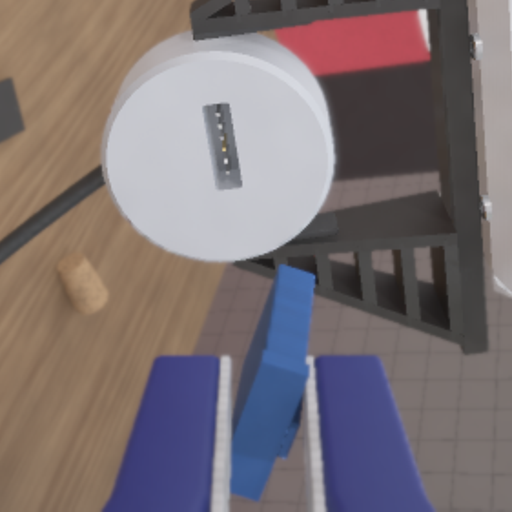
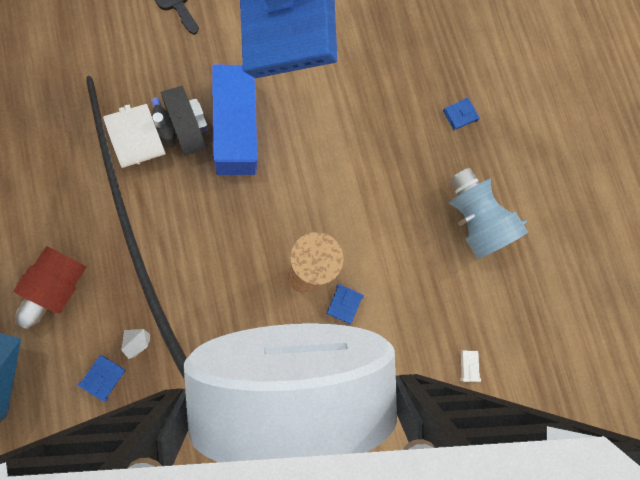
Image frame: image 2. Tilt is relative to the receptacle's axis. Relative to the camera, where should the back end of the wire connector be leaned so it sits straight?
Toward the camera
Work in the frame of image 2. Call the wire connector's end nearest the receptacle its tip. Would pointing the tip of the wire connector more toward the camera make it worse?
Yes
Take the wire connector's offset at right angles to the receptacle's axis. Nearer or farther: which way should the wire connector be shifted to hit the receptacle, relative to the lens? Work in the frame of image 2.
Farther
